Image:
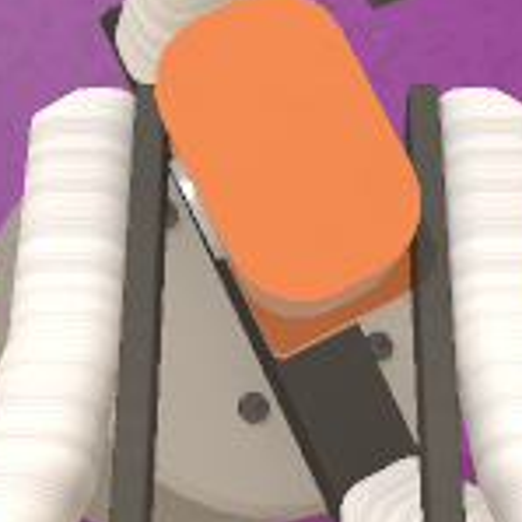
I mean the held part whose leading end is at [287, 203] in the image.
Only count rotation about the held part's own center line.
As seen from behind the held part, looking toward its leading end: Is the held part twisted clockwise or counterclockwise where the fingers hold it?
counterclockwise

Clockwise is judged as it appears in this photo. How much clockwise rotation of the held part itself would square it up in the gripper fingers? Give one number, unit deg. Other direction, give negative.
27

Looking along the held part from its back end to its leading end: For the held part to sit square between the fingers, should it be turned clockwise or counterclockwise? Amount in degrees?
clockwise, 27 degrees
